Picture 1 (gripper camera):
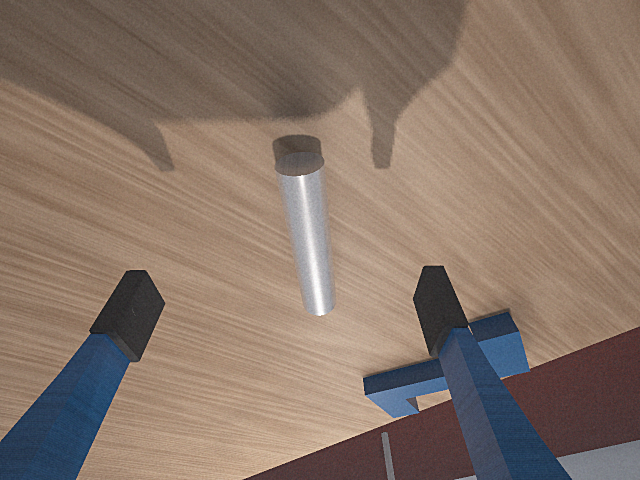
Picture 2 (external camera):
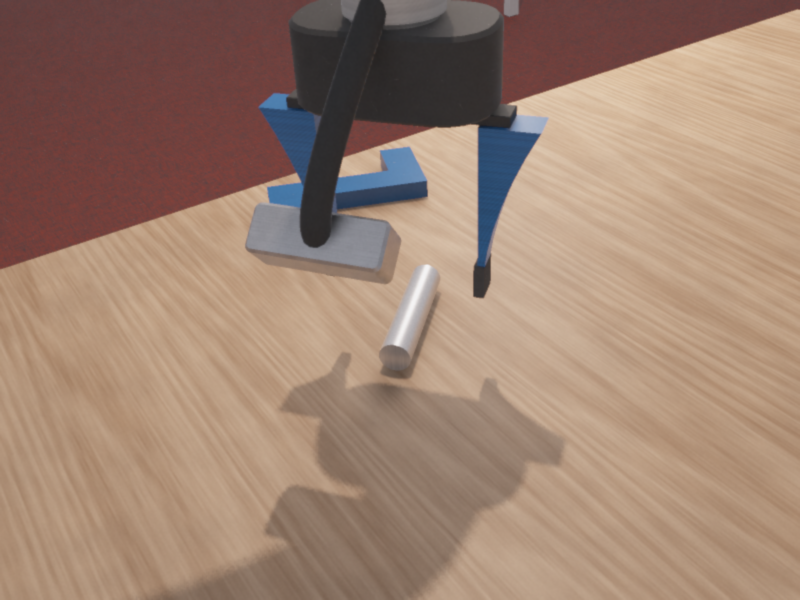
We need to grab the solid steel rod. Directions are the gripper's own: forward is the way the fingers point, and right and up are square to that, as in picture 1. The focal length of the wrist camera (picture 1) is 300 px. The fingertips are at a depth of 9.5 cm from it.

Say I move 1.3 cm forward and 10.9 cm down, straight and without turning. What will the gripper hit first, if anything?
Nothing

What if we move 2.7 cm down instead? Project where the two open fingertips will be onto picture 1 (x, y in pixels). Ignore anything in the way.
(184, 333) and (402, 329)

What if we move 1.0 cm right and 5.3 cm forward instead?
(225, 193) and (408, 191)

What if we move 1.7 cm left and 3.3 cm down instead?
(143, 342) and (354, 338)
